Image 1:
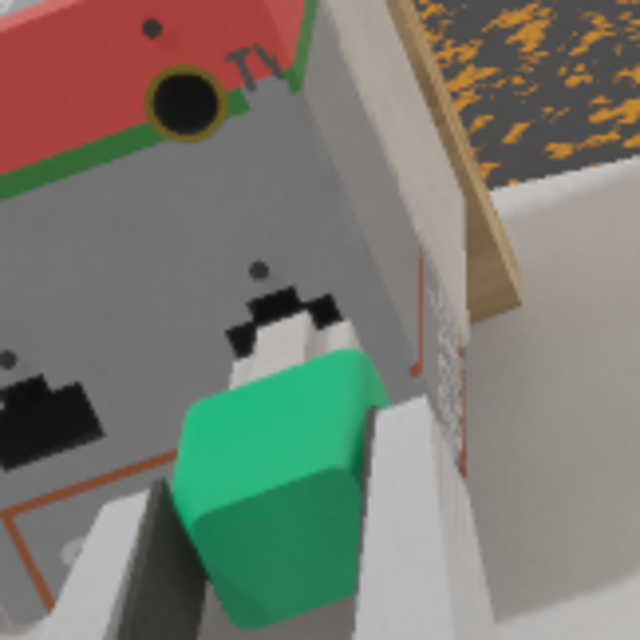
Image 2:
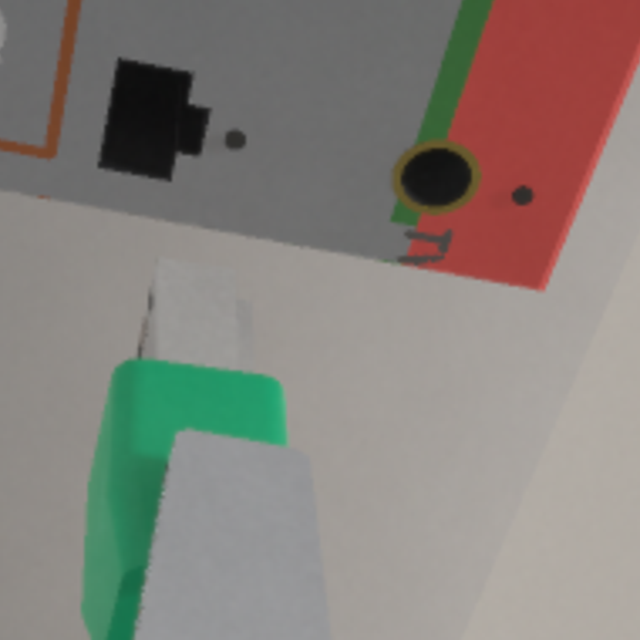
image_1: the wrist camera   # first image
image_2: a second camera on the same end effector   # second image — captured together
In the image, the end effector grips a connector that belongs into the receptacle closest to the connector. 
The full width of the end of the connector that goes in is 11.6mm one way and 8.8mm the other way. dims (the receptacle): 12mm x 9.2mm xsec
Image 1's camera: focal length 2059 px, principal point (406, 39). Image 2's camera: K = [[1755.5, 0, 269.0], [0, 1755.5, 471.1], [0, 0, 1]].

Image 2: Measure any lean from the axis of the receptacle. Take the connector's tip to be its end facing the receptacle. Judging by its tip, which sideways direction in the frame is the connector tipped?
Left

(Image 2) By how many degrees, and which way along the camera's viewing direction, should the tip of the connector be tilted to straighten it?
3° away from the camera

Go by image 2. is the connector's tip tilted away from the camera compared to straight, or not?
no

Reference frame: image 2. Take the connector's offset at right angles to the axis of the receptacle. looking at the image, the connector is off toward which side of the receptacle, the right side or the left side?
the right side

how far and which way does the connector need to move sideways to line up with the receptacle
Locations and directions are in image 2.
5.0 mm left

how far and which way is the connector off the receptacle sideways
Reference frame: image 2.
5.0 mm right

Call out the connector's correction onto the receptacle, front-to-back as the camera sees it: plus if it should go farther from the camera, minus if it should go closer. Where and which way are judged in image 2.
-5.7 mm

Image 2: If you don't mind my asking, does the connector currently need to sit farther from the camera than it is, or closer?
closer

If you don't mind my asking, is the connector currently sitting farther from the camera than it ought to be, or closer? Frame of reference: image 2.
farther
